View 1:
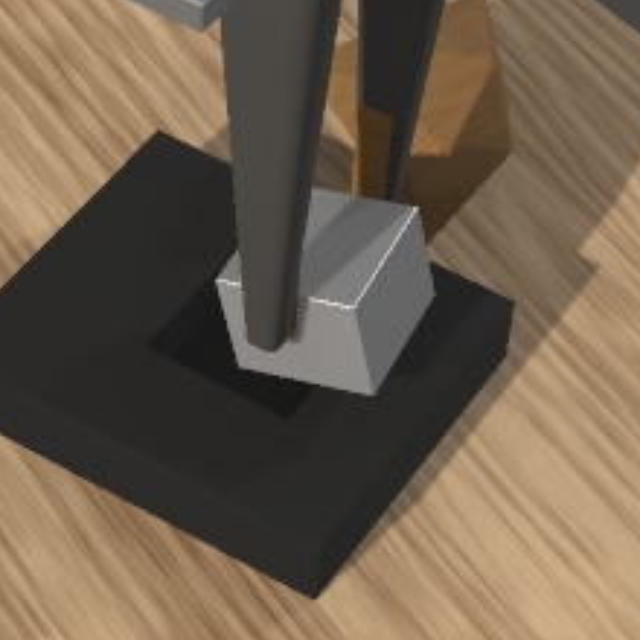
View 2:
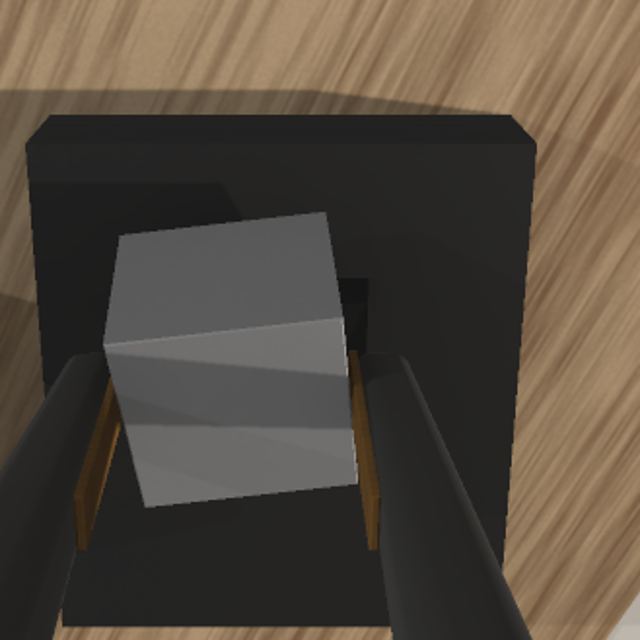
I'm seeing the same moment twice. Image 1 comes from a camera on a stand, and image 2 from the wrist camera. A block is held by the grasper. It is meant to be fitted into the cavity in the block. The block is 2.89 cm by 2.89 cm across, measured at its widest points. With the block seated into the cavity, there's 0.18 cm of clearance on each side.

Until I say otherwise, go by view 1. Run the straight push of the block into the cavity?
No. Tilt the block's tail end 13° right and 4° toward the camera, pivoting on its leading end. Twist it 6° clockwise, as seen from its tail end. Move the block 1.47 cm left and 0.25 cm away from the camera. Then slide it straight in.
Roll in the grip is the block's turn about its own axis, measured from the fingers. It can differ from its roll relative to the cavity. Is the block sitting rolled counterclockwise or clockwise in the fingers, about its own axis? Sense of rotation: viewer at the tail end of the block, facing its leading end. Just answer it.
counterclockwise
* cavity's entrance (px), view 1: x=261, y=330
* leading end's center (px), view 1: x=337, y=331
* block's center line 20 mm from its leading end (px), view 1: x=320, y=255
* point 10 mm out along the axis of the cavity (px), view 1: x=263, y=296
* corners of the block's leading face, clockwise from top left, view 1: x=303, y=269, x=435, y=295, x=373, y=397, x=239, y=368
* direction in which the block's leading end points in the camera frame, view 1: [0.13, 0.72, 0.68]
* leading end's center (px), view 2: x=235, y=303
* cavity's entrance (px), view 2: x=269, y=374
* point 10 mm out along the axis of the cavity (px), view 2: x=269, y=409
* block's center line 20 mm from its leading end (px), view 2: x=237, y=401
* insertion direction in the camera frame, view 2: [0.00, -0.29, 0.96]
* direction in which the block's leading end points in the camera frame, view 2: [-0.05, -0.51, 0.86]
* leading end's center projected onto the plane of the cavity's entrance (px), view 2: x=236, y=291
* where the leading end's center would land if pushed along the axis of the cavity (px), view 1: x=336, y=345
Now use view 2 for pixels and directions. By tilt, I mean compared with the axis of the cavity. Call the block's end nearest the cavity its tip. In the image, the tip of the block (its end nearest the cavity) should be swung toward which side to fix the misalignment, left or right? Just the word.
right
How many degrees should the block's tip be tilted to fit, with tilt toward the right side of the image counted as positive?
3°
